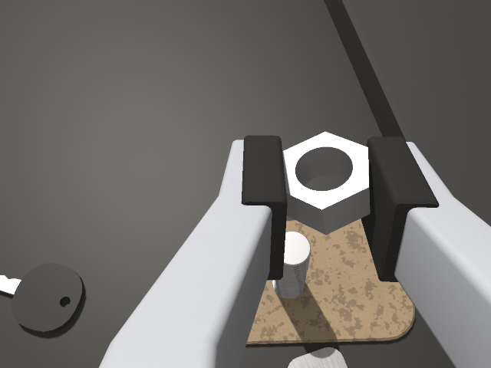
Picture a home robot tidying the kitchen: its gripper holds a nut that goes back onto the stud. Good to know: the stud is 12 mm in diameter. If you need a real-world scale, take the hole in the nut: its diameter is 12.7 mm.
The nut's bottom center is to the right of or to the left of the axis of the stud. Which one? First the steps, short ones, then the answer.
Bottom at (327, 195), stud at (292, 247)
Gap along the axis ≈ 40.8 mm
Pushed straight on, it lands at (314, 256)
Its miss has a component of 23.1 px right
Scale that way ≈ 3.27 px/mm
Offset = 23.1 / 3.27 = 7.1 mm
So: Right
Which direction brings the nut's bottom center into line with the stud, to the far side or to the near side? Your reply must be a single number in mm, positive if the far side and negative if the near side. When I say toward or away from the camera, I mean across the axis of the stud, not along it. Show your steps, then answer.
Bottom at (327, 195), stud at (292, 247)
Gap along the axis ≈ 40.8 mm
Pushed straight on, it lands at (314, 256)
Its miss has a component of 4.6 px to the near side
Scale that way ≈ 3.05 px/mm
Offset = 4.6 / 3.05 = 1.5 mm
So: 1.5
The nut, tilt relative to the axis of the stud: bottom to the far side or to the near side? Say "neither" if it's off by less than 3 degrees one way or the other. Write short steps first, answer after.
If it were straight, the nut would be seen about 28° from end-on
It's seen about 37° from end-on
Its rear end leans 37 - 28 = 9° to the far side, so its bottom points to the near side
So: Near side
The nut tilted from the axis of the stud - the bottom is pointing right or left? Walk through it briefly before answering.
Bottom at (327, 195)
10 mm back along its center line: (323, 168)
If it were straight, that would be at (332, 174)
The difference has a component of 9.3 px left
At about 4.62 px/mm, that's 9.3 / 4.62 = 2.0 mm
Its rear end leans asin(2.0 / 10) = 12° that way, so its bottom points right
So: Right
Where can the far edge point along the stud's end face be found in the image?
(295, 230)
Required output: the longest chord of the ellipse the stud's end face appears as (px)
37 px
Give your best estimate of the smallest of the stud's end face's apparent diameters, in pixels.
35 px
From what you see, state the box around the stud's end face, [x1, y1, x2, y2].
[273, 230, 310, 265]
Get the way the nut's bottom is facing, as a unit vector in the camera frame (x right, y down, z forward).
[0.21, 0.61, 0.76]
